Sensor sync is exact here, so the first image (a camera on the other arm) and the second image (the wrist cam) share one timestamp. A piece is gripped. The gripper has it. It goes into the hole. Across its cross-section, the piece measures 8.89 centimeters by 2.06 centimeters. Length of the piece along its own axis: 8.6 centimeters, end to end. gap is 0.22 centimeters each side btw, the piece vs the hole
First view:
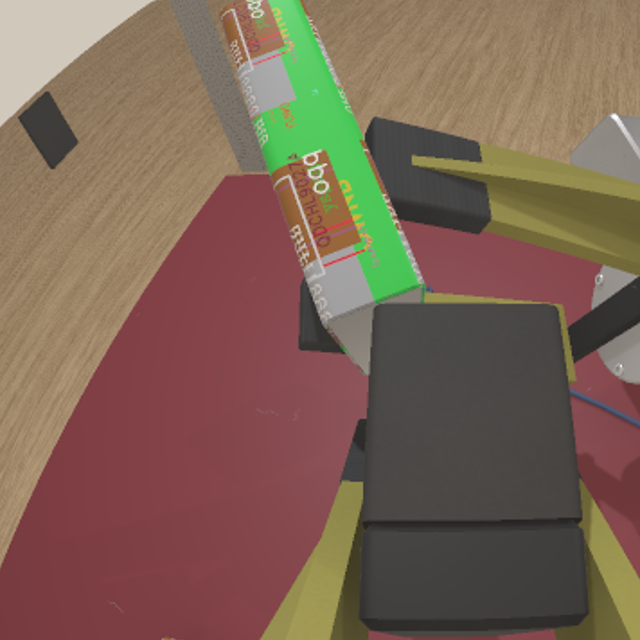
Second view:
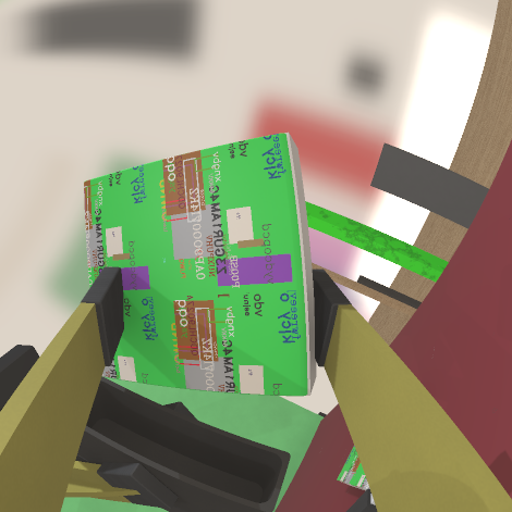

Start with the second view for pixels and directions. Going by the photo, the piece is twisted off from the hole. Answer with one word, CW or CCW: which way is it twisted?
CW
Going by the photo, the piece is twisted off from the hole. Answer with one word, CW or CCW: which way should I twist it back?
CCW
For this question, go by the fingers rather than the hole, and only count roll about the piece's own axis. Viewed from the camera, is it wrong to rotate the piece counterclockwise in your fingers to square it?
No
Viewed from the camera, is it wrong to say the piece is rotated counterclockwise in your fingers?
Yes
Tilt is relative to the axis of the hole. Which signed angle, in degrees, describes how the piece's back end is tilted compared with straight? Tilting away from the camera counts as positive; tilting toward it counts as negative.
+28.7°
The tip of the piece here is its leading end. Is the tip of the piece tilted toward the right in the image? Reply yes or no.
yes
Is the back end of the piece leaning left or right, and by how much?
Left, 12.0°
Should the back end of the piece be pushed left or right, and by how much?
Right, 12.0°
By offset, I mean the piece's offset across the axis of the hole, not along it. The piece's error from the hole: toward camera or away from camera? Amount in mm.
Away from camera, 15 mm.
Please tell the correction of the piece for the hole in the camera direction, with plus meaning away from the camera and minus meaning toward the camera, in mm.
-15 mm
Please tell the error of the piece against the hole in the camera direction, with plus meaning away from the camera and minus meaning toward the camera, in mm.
+15 mm
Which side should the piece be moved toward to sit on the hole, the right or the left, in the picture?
left
